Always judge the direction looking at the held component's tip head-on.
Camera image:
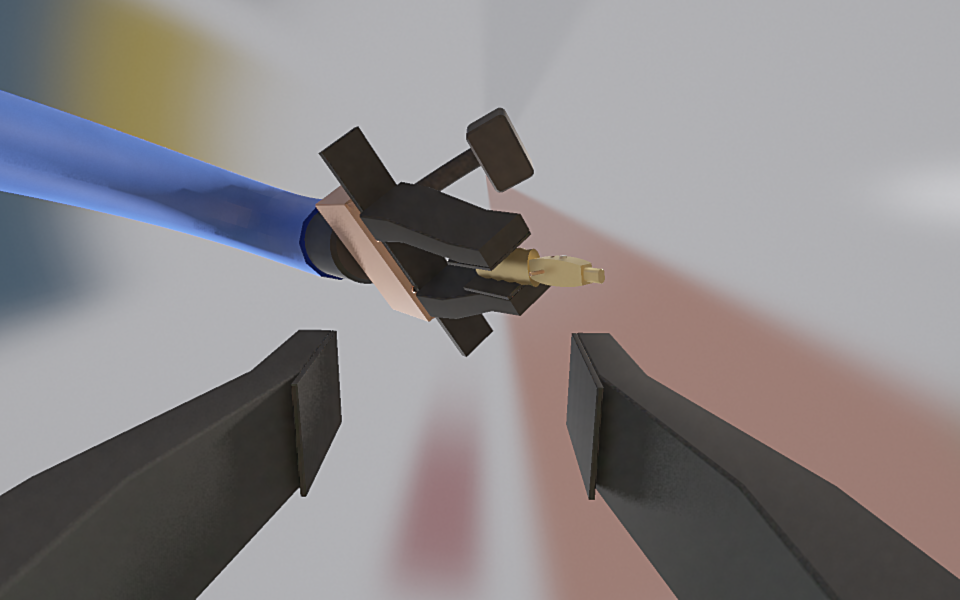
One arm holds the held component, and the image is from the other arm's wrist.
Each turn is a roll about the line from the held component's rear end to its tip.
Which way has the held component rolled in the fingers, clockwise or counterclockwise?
Clockwise
